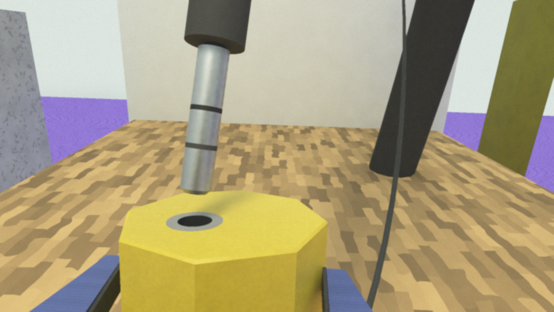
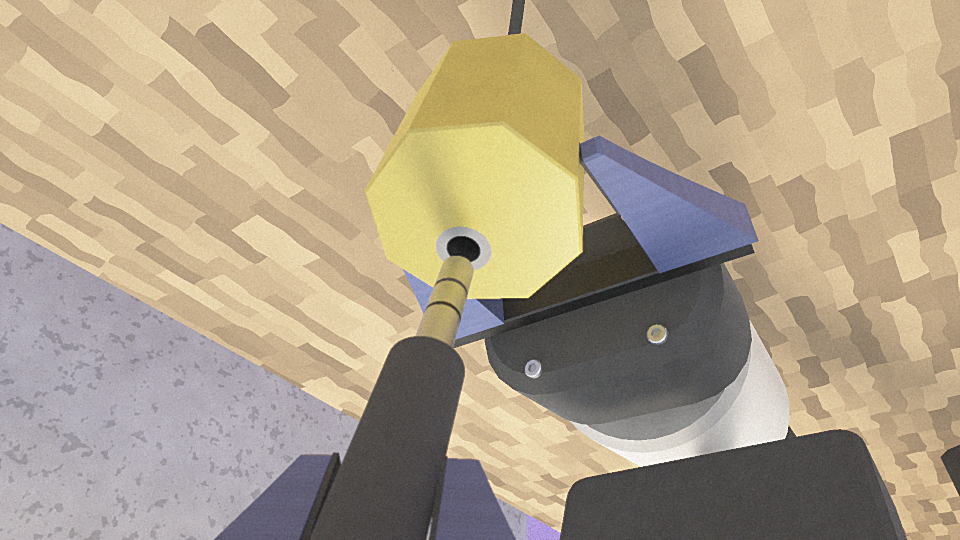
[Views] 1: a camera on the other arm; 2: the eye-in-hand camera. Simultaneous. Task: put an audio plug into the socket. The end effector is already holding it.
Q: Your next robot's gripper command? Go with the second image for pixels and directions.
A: Tilt the audio plug's tail end 9° away from the viewer, pivoting on its tip. Then push it straight in.
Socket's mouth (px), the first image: [195, 220]
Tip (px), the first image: [195, 192]
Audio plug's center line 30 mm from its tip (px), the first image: [214, 45]
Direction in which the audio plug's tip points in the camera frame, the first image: [-0.14, 0.99, 0.02]
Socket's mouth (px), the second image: [463, 249]
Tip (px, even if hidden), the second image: [458, 267]
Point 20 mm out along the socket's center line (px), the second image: [444, 319]
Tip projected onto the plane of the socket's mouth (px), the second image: [463, 249]
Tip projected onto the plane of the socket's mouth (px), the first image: [195, 220]
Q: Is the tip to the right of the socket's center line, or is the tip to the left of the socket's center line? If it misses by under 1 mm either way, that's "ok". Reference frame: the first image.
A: ok
